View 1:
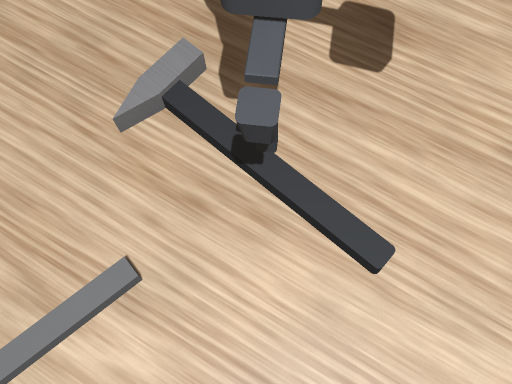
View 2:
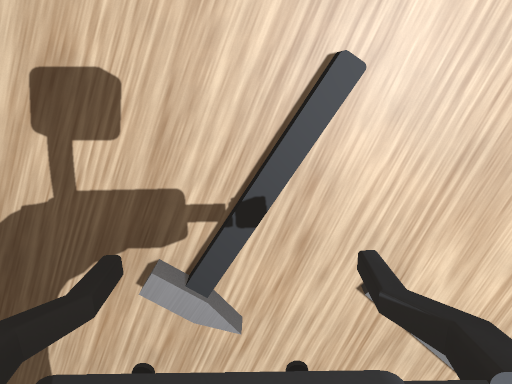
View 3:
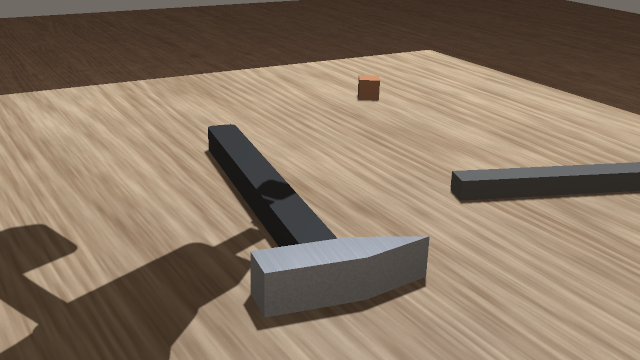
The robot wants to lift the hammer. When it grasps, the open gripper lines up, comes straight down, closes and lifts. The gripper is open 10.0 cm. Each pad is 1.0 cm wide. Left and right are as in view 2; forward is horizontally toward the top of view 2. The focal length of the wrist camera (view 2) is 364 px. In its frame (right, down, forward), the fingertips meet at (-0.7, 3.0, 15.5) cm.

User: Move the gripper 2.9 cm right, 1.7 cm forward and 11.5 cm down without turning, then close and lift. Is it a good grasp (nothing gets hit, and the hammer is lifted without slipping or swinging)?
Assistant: No.

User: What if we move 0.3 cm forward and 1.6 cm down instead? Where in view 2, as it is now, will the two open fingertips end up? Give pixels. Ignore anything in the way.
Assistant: (133, 241) and (347, 237)

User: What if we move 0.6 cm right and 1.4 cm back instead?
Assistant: (138, 294) and (367, 290)

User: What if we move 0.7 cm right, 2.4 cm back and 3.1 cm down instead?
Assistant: (162, 277) and (352, 273)

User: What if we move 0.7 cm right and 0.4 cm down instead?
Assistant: (141, 261) and (370, 256)
